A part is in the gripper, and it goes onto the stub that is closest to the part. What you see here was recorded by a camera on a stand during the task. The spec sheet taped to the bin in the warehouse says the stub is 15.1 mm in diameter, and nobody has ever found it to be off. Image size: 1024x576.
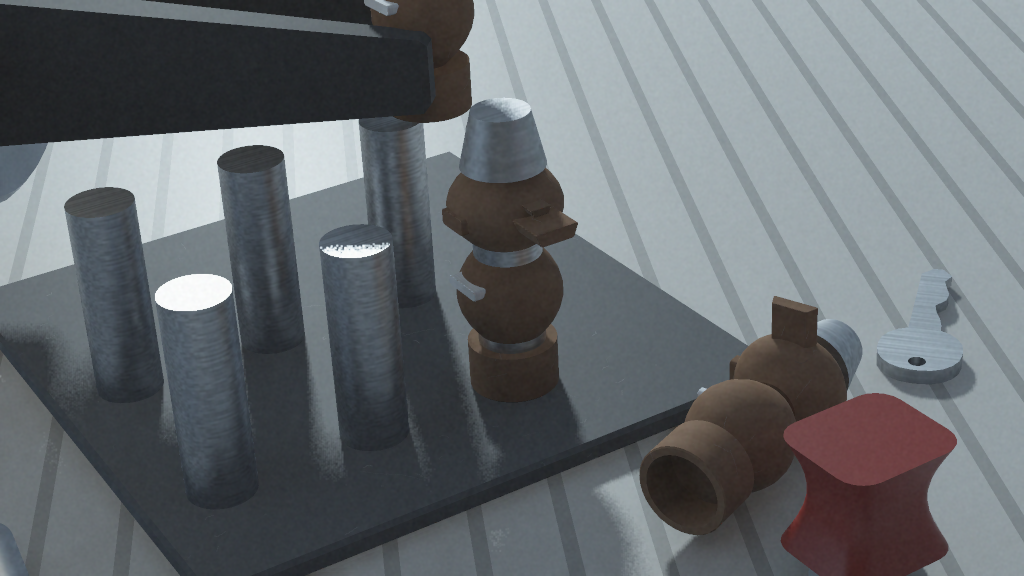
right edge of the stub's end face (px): (422, 116)
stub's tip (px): (390, 118)
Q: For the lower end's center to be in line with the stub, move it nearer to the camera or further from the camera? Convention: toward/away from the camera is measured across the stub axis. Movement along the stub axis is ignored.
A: further
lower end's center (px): (429, 106)
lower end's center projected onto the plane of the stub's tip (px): (430, 117)
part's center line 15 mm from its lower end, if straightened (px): (424, 46)
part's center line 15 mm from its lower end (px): (425, 45)
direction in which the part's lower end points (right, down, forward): [0.04, 0.88, 0.46]
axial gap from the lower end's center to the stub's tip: 3 mm
